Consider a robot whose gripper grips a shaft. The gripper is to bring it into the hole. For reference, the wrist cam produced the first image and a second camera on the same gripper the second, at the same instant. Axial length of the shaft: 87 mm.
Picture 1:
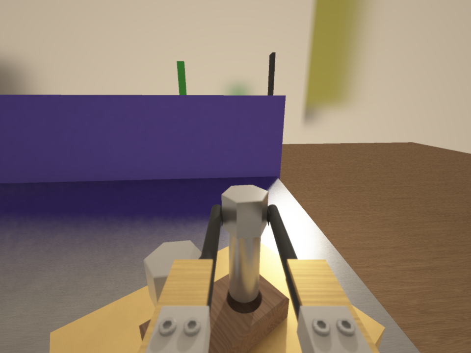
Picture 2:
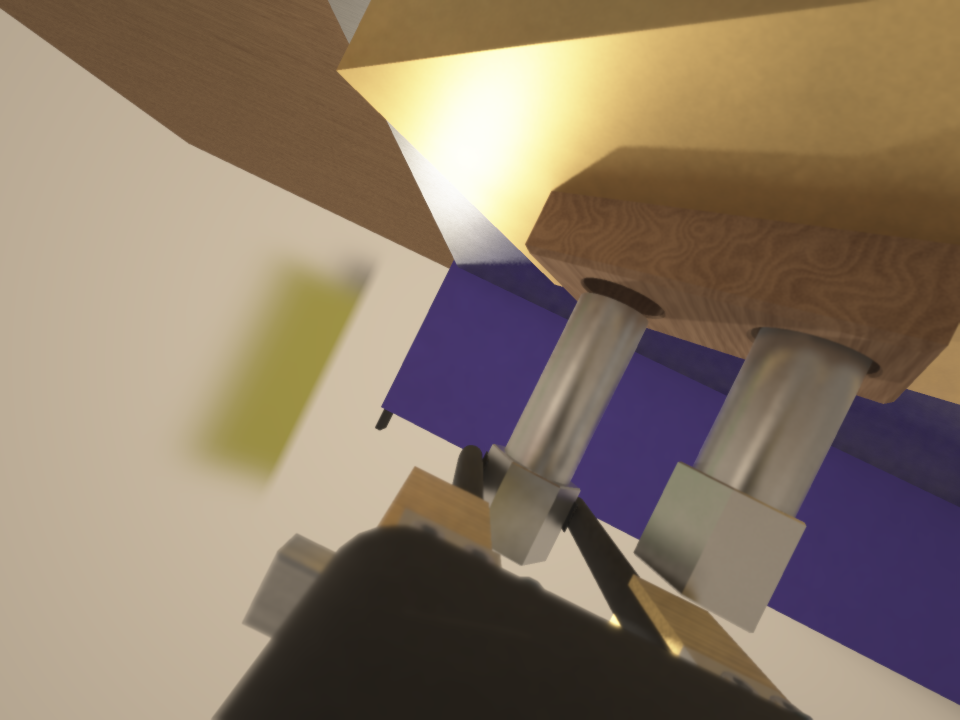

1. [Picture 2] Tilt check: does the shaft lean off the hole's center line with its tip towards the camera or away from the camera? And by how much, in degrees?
0°
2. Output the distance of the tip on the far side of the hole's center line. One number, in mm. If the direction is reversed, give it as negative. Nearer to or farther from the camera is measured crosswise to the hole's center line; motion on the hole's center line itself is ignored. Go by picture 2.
4
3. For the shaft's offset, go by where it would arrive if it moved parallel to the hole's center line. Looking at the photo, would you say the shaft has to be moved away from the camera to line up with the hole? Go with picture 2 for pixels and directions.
No
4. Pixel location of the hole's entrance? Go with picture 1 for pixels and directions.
(244, 296)
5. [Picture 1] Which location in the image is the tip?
(243, 289)
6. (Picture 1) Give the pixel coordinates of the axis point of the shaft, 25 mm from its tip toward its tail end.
(244, 265)
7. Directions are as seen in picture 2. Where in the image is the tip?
(613, 309)
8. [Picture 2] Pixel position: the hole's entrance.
(621, 298)
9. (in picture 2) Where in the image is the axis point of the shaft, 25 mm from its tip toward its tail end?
(581, 374)
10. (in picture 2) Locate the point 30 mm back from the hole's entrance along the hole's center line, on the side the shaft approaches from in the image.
(581, 379)
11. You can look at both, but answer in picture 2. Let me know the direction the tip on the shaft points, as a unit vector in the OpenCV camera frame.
[0.44, -0.90, 0.00]
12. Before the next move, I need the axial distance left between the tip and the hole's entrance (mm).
3
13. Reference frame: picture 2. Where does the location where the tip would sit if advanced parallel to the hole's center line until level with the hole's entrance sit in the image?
(618, 300)
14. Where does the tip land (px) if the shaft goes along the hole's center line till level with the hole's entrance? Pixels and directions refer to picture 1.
(243, 292)
